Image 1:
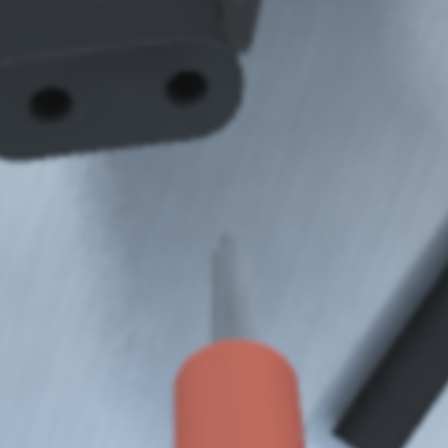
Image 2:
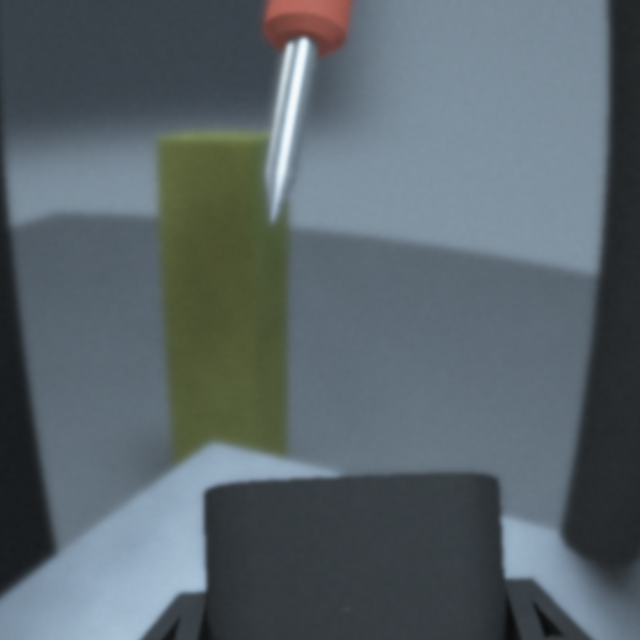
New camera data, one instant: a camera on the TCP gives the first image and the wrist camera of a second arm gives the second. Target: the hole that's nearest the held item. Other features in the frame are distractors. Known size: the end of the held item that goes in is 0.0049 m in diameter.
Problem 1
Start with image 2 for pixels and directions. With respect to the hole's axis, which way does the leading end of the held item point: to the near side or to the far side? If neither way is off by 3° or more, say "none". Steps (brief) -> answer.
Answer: Leading end at (271, 223)
30 mm back along its center line: (301, 48)
If it were straight, that would be at (270, 61)
The difference has a component of 15.4 px to the near side
At about 3.84 px/mm, that's 15.4 / 3.84 = 4.0 mm
Its tail end leans asin(4.0 / 30) = 8° that way, so its leading end points to the far side
=> far side
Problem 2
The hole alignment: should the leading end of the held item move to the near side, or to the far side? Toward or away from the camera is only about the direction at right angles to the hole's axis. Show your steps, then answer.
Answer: Image 2: leading end at (271, 223), hole at (265, 489)
Image 1: leading end at (226, 233), hole at (186, 89)
Let g be the gap along the axis, d the offset away from image 2's camera, and s the offset to the right in image 2
s ≈ 1.7 mm
In image 2 it looks 38.1 mm out along the axis: 0.99 g - 0.16 d = 38.1
In image 1 it looks 18.0 mm out along the axis: 0.52 g + 0.84 d - 0.15 s = 18.0
Solving: g = 38.2 mm, d = -1.9 mm
=> far side
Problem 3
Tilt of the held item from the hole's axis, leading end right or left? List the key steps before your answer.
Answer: Leading end at (271, 223)
30 mm back along its center line: (301, 48)
If it were straight, that would be at (270, 61)
The difference has a component of 30.5 px right
At about 6.6 px/mm, that's 30.5 / 6.6 = 4.6 mm
Its tail end leans asin(4.6 / 30) = 9° that way, so its leading end points left
=> left
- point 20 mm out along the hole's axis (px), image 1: (213, 162)
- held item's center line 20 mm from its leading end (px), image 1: (232, 322)
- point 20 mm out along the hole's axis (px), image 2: (262, 347)
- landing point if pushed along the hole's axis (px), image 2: (278, 487)
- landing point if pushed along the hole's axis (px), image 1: (173, 80)
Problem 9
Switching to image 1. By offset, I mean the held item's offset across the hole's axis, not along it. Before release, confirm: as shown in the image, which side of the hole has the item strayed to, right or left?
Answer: Left
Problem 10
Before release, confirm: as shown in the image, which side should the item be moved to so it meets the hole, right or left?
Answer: Right
